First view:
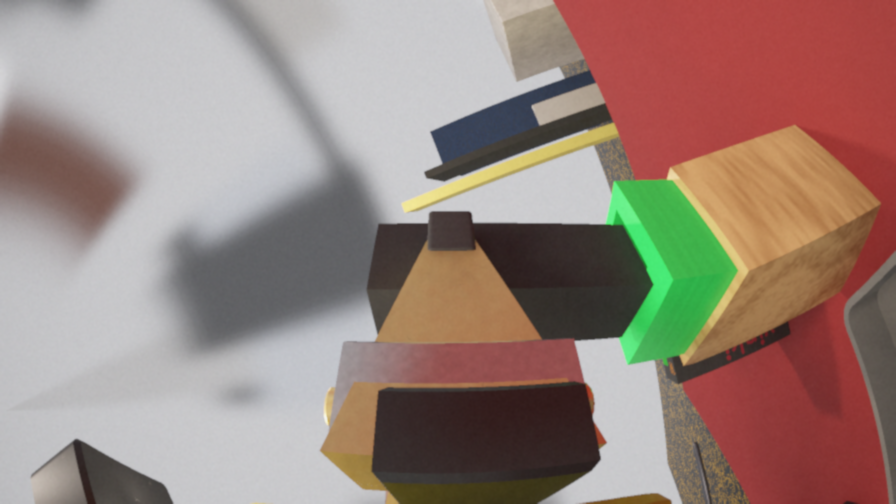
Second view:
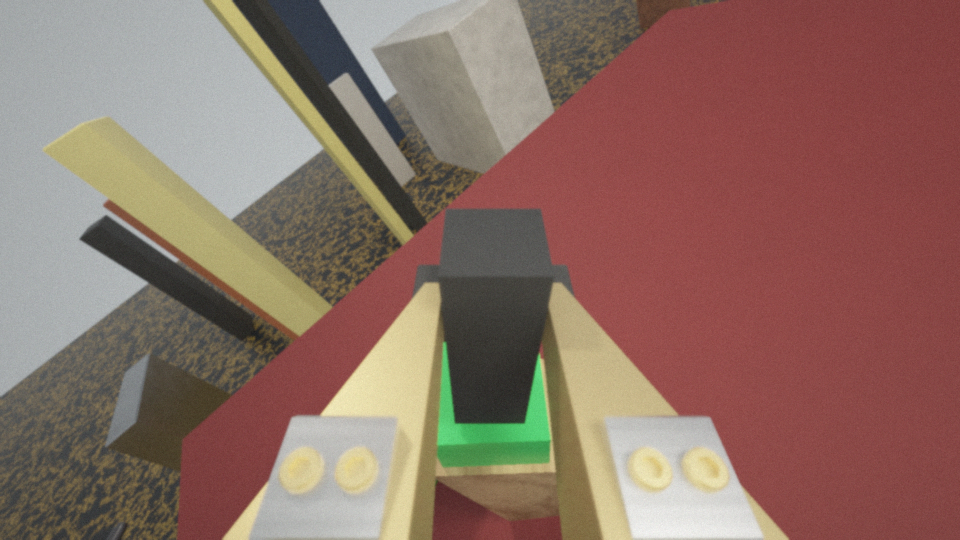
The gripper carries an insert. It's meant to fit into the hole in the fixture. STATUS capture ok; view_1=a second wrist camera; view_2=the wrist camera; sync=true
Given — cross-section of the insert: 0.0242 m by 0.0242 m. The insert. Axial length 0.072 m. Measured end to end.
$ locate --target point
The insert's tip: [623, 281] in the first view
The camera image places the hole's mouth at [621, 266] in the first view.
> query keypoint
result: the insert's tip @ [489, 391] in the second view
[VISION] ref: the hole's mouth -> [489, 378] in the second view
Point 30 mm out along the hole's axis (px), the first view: [530, 275]
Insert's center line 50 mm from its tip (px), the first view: [458, 284]
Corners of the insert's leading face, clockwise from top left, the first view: [622, 224], [654, 284], [621, 337], [600, 279]
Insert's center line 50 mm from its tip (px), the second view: [492, 301]
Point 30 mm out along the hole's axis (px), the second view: [481, 331]
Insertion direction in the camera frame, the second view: [0.11, 0.71, 0.70]
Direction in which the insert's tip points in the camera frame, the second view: [0.00, 0.71, 0.70]
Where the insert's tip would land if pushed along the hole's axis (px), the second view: [489, 393]
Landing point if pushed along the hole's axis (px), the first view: [628, 281]

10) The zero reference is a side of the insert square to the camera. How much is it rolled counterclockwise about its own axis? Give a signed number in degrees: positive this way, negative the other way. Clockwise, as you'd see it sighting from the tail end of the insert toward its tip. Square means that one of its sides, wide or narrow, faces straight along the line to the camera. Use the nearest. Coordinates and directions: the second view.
+2.9

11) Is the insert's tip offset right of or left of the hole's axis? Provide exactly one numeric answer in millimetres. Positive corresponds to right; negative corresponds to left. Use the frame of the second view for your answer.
-1

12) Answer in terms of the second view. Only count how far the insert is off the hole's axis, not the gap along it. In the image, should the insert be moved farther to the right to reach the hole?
Yes

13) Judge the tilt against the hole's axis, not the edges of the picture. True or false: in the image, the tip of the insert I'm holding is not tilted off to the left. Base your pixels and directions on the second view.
False

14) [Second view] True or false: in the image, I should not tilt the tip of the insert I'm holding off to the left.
True

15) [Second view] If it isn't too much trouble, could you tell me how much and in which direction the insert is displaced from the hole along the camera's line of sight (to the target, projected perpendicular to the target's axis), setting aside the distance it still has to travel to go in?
6 mm toward the camera

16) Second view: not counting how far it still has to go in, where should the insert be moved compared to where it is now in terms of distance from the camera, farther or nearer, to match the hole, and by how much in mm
farther, 6 mm

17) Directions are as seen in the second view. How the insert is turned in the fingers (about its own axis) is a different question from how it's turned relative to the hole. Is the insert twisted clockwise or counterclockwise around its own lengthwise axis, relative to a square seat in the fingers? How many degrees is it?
0.0 degrees
